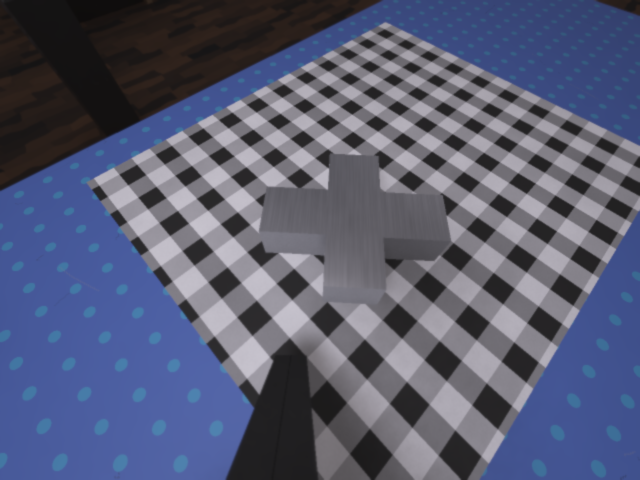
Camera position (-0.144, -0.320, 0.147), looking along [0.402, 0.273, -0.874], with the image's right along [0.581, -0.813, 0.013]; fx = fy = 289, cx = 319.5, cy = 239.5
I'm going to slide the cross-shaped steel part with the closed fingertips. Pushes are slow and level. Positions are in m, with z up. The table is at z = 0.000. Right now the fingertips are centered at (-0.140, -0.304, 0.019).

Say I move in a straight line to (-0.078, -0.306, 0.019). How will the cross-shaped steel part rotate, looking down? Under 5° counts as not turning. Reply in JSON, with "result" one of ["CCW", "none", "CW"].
{"result": "CCW"}

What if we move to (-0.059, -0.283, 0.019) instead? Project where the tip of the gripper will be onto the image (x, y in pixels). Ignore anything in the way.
(353, 209)

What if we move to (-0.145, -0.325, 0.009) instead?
(325, 410)
